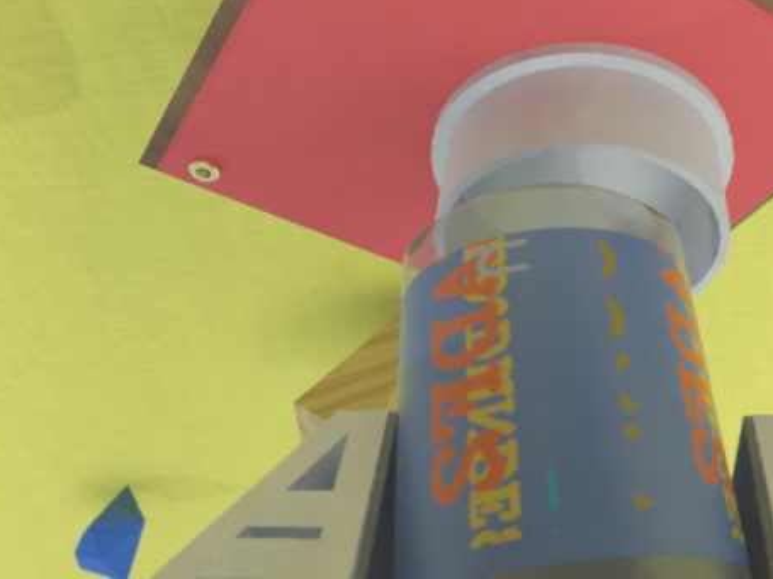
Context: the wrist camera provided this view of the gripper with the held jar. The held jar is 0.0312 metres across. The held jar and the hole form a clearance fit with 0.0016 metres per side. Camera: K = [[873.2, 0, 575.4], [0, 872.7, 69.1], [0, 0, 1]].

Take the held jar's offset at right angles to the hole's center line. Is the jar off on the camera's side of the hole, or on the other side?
the camera's side

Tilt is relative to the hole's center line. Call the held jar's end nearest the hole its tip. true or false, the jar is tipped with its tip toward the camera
true

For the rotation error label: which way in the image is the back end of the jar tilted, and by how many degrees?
Right, 7°

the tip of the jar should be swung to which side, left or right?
right

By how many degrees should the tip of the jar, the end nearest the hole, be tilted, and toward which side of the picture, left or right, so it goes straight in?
7° to the right

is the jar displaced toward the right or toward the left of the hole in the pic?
toward the left

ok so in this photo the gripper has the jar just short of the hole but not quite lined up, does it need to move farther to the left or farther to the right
farther to the right

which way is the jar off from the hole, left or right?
left
